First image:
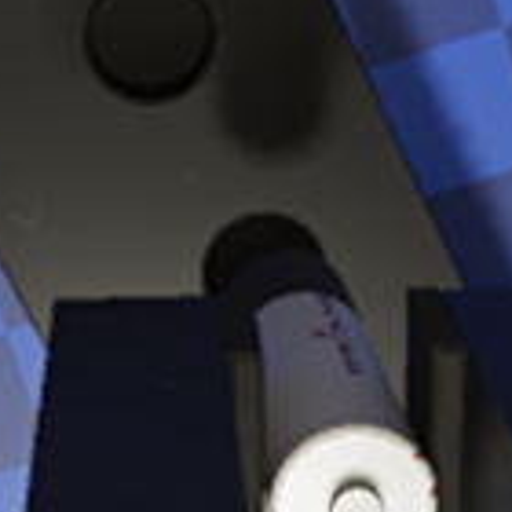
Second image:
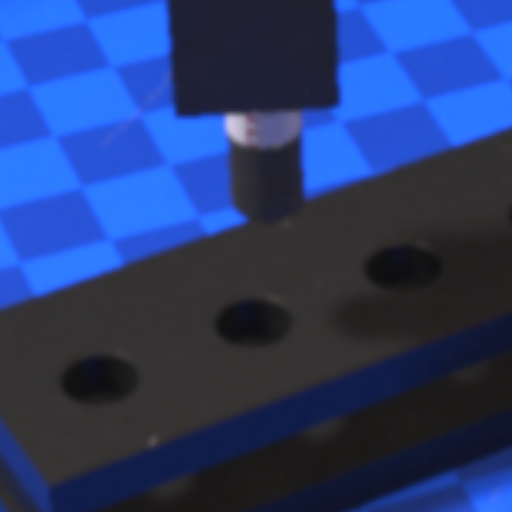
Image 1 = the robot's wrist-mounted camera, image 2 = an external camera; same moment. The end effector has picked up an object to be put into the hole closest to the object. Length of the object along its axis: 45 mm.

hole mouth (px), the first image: (264, 273)
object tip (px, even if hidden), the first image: (287, 308)
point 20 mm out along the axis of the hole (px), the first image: (280, 337)
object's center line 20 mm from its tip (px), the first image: (313, 385)
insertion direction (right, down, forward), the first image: [-0.08, -0.28, 0.96]
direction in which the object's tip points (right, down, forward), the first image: [-0.10, -0.28, 0.96]
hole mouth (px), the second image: (254, 320)
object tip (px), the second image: (268, 201)
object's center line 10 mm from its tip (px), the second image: (265, 144)
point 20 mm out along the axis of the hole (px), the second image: (247, 209)
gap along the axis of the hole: 21.5 mm
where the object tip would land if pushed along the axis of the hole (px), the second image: (275, 321)
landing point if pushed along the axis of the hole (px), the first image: (269, 243)
